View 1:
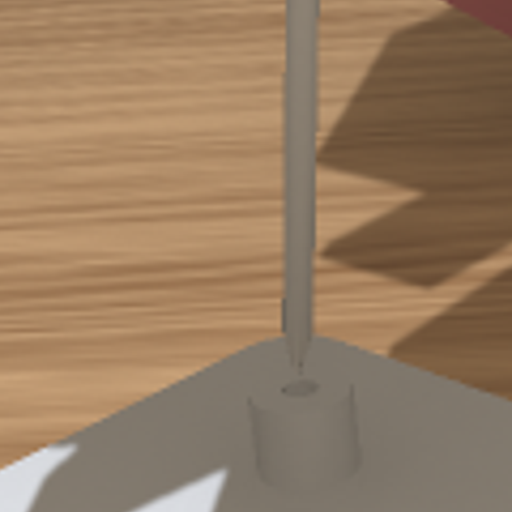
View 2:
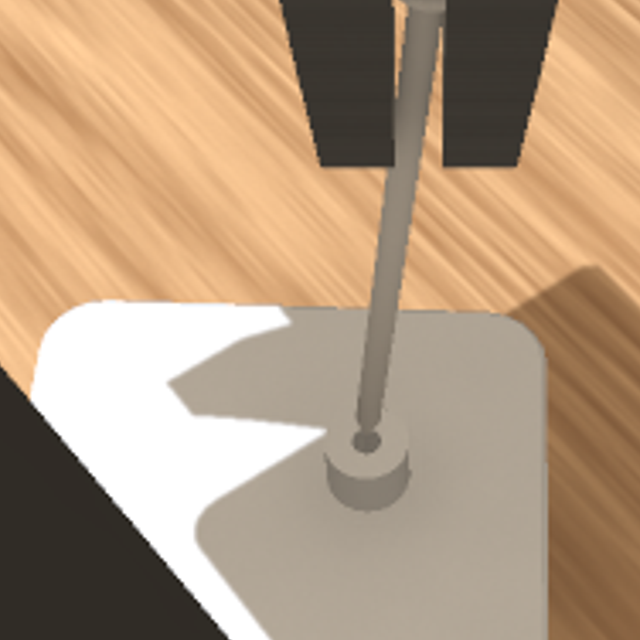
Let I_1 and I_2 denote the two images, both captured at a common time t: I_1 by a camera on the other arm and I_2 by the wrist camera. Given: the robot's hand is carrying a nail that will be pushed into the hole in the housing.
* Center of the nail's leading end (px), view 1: (297, 372)
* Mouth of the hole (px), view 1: (300, 388)
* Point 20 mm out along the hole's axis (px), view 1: (274, 173)
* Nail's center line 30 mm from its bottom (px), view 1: (301, 34)
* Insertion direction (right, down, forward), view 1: [0.07, 0.85, 0.52]
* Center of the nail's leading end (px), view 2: (366, 433)
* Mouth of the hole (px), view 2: (366, 441)
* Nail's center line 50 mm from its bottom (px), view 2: (402, 173)
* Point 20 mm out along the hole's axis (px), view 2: (361, 341)
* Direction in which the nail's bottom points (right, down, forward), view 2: [-0.09, 0.46, 0.88]
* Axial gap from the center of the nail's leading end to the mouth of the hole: 1.5 mm
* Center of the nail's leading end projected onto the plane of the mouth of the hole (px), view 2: (366, 440)
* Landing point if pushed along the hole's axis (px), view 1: (299, 388)
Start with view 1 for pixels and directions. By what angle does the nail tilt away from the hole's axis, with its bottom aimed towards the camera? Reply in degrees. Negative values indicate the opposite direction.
0.0
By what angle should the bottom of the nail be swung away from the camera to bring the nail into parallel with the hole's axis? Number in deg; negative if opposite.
0.0
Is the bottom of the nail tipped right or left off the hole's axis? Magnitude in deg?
Left, 6.9°
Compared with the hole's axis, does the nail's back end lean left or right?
Right
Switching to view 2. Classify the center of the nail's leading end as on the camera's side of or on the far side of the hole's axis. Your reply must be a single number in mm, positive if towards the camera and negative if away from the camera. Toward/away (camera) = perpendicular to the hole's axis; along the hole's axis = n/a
-0.1
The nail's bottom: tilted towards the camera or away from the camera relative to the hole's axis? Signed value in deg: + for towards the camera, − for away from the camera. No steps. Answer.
-5.0
